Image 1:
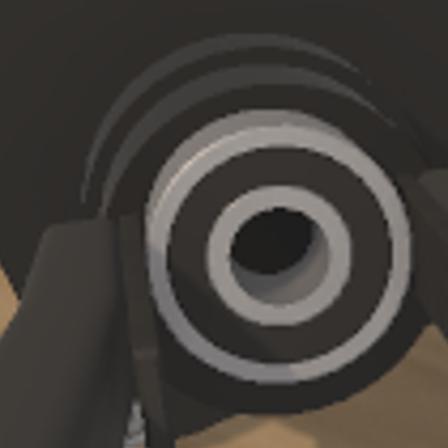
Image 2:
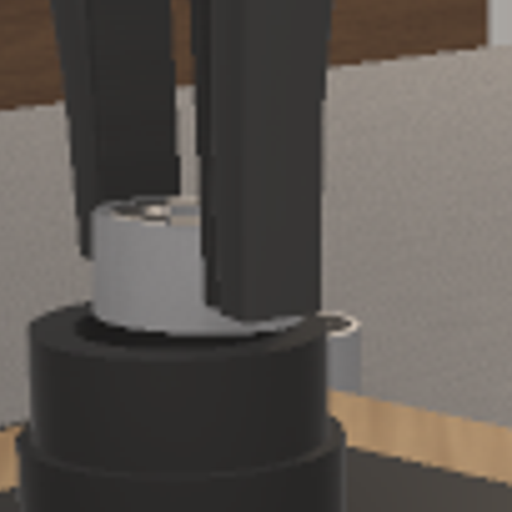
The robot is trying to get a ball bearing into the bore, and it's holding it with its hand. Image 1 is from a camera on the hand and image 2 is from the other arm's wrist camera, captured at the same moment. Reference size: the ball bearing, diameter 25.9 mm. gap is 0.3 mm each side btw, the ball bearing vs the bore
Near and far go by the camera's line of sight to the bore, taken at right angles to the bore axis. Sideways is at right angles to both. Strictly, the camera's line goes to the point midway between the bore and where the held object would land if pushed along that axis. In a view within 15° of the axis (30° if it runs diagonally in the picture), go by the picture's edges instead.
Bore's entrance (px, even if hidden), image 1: x=274, y=254
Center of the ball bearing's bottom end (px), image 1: x=267, y=229
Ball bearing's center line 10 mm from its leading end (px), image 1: x=277, y=250
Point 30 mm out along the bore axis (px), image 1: x=316, y=348
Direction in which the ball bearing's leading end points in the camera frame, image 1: [-0.02, -0.16, 0.99]
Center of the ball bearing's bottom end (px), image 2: x=198, y=314
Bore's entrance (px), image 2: x=178, y=325
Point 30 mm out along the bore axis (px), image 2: x=171, y=76
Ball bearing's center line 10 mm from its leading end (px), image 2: x=199, y=233
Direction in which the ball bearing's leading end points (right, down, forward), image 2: [-0.04, 0.95, 0.30]
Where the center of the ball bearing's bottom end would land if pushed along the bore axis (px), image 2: x=198, y=321
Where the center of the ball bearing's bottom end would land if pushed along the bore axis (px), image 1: x=266, y=227
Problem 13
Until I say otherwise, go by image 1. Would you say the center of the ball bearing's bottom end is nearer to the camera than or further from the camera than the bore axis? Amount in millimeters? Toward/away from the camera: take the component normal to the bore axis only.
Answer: Nearer, 3 mm
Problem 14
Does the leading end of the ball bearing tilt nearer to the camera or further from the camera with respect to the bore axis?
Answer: Further
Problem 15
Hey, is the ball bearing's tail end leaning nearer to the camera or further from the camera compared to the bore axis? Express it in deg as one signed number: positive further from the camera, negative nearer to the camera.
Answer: -3.2
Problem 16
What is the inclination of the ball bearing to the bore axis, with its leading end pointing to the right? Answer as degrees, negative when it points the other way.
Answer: 0.0
